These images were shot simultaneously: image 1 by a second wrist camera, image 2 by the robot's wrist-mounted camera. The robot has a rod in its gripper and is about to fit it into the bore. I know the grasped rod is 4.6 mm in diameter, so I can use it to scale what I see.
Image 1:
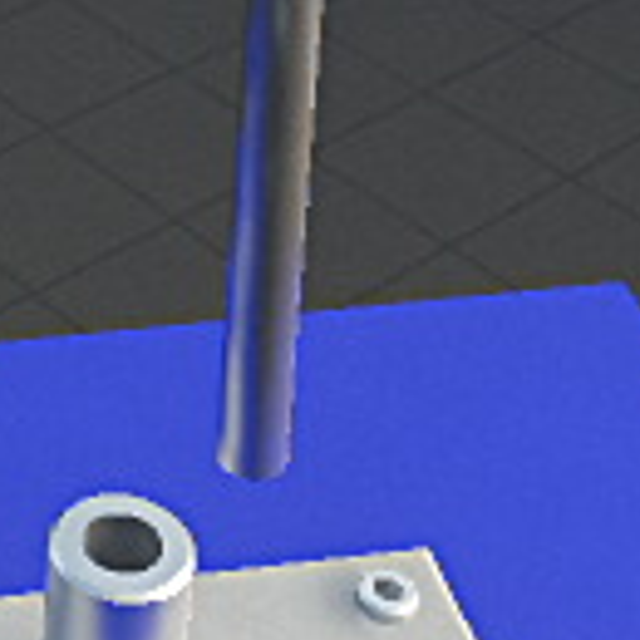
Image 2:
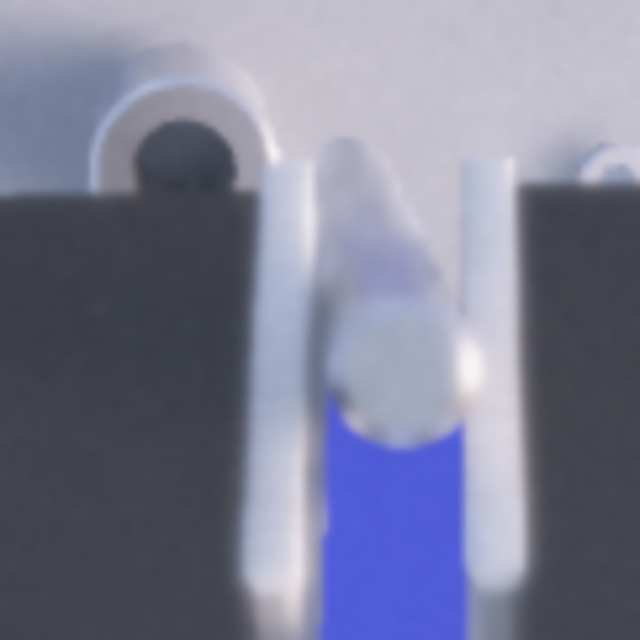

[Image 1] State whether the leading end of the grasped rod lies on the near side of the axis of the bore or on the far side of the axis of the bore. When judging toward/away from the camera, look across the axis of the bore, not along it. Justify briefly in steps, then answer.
Leading end at [250, 463], bore at [122, 543]
Gap along the axis ≈ 6.7 mm
Pushed straight in, it lands at [241, 542]
Its miss has a component of 20.3 px to the far side
Scale that way ≈ 11.05 px/mm
Offset = 20.3 / 11.05 = 1.8 mm
So: far side

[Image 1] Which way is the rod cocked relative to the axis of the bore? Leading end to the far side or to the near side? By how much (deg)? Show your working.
If it were straight, the rod would be seen about 48° from end-on
It's seen about 51° from end-on
Its back end leans 51 - 48 = 3° to the far side, so its leading end points to the near side
So: 3 deg to the near side
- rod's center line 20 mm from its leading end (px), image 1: [269, 199]
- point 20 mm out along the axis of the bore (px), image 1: [145, 300]
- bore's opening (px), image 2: [184, 172]
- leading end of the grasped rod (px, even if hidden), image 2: [347, 182]
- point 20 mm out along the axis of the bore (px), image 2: [188, 235]
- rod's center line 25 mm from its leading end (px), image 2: [361, 231]
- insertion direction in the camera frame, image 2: [-0.06, -0.22, 0.97]
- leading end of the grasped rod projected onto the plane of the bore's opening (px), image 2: [339, 163]

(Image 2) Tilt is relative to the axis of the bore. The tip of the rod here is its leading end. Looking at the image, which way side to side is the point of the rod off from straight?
Right

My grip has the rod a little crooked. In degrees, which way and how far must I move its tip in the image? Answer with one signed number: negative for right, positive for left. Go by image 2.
2°
